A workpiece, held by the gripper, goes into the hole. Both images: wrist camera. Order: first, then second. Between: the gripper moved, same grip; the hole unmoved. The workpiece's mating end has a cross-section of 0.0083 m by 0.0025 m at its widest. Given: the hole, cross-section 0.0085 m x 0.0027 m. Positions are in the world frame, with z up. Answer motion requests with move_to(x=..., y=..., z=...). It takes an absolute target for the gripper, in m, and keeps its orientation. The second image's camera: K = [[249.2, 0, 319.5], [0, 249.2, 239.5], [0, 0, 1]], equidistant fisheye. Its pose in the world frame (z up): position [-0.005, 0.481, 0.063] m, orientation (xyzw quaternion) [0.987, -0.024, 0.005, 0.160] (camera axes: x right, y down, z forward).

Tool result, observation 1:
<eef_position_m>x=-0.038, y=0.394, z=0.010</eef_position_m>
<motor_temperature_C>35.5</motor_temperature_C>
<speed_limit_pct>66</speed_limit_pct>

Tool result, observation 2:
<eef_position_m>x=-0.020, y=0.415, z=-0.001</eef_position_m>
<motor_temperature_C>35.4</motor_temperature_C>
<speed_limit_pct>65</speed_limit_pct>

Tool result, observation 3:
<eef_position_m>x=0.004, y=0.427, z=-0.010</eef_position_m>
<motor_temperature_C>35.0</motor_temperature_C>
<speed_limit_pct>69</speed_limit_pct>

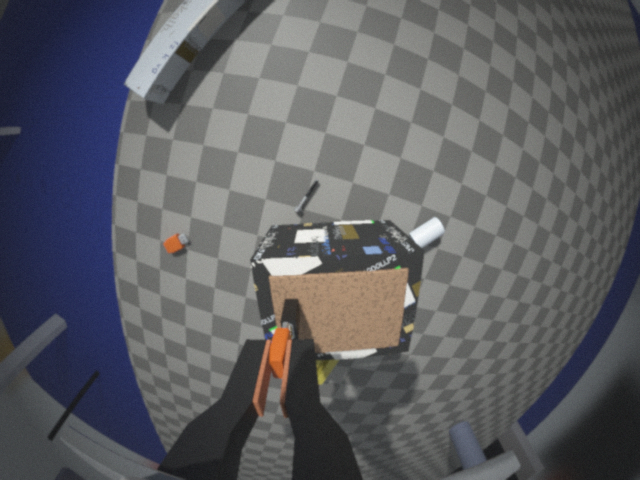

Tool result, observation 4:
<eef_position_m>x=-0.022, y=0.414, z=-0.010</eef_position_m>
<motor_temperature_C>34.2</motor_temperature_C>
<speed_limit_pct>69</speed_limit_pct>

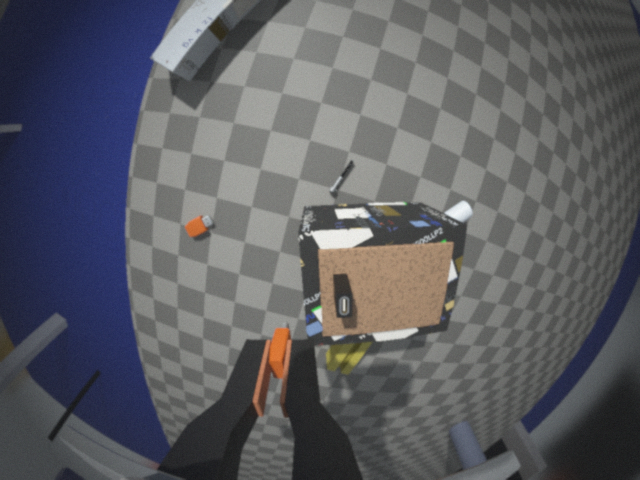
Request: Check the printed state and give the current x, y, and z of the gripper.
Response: x=-0.022, y=0.414, z=-0.010
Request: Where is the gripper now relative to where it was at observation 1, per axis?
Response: x=0.016, y=0.020, z=-0.020
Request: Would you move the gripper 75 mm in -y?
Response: move_to(x=-0.022, y=0.339, z=-0.010)
